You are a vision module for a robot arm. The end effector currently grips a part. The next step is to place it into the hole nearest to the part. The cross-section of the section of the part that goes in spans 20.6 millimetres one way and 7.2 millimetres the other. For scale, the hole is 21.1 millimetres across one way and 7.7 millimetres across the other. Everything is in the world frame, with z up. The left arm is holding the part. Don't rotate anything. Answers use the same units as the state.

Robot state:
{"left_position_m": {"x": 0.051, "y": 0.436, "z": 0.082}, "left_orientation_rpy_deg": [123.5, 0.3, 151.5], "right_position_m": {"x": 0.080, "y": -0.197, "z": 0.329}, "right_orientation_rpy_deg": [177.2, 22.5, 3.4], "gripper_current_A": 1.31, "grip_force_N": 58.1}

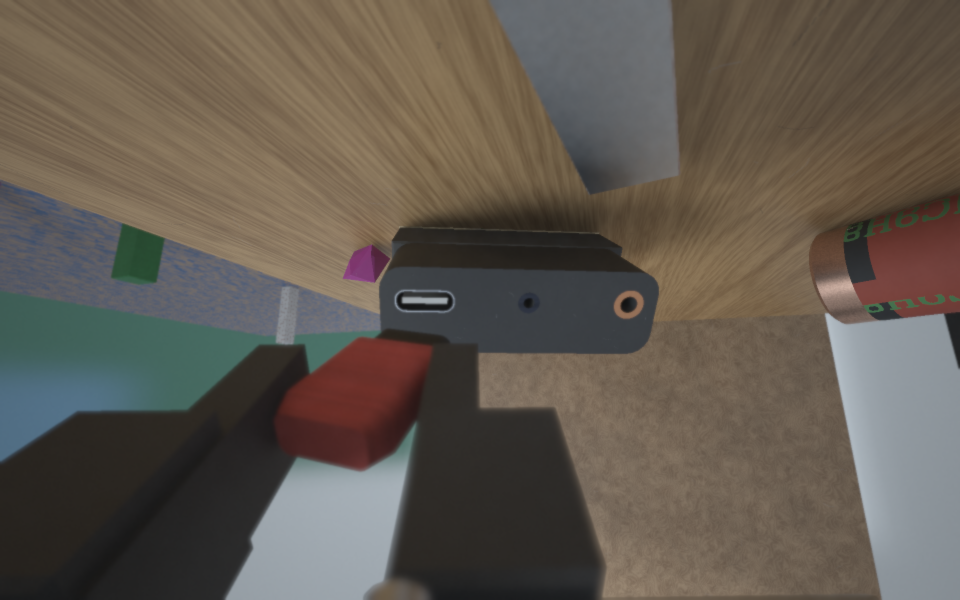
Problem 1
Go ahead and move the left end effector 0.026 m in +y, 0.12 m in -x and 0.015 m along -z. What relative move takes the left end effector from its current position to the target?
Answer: {"x": -0.120, "y": 0.026, "z": -0.015}
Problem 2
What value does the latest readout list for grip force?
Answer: 58.1 N
